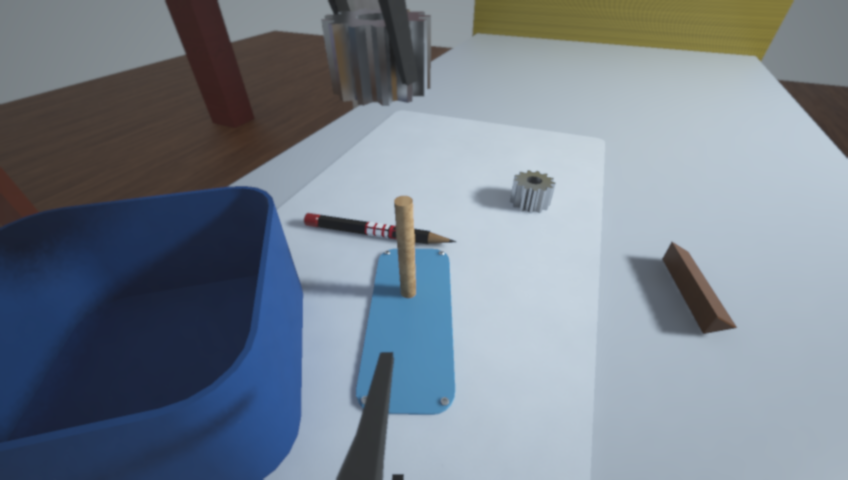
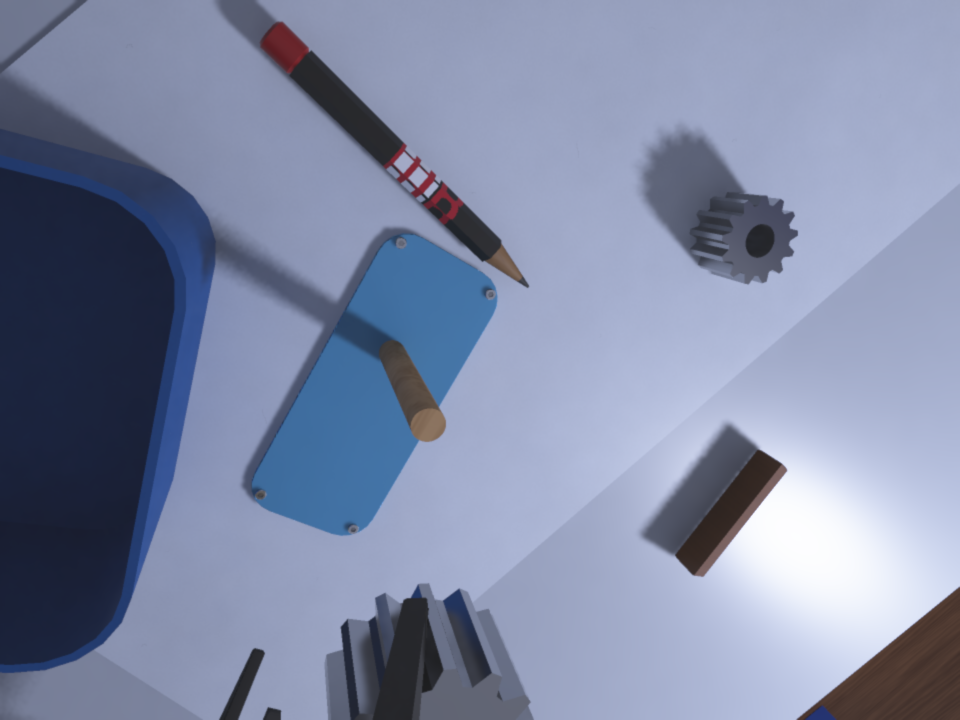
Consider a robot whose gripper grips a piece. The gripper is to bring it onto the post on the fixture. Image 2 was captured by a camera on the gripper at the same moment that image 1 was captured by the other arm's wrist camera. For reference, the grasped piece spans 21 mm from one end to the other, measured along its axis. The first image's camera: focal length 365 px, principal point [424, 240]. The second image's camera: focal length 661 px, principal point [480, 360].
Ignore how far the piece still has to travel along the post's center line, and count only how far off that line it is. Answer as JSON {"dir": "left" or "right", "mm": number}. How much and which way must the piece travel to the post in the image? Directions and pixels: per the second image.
{"dir": "right", "mm": 20.2}
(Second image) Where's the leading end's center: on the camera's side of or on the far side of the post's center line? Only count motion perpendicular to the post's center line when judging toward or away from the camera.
Far side
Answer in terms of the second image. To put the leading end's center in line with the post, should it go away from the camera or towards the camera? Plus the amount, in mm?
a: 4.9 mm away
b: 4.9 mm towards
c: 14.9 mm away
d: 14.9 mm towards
d
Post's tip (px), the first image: [403, 200]
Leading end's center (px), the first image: [382, 88]
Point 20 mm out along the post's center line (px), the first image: [401, 165]
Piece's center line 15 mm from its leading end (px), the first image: [378, 40]
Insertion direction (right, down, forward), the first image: [0.01, 0.77, 0.64]
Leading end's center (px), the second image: [414, 660]
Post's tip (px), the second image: [428, 425]
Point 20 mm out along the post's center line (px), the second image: [444, 456]
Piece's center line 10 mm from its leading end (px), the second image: [424, 700]
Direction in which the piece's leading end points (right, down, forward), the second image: [-0.27, -0.29, 0.92]
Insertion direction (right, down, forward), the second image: [-0.27, -0.29, 0.92]
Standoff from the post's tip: 62.9 mm
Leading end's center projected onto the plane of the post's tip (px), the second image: [374, 497]
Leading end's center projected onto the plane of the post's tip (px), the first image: [393, 231]
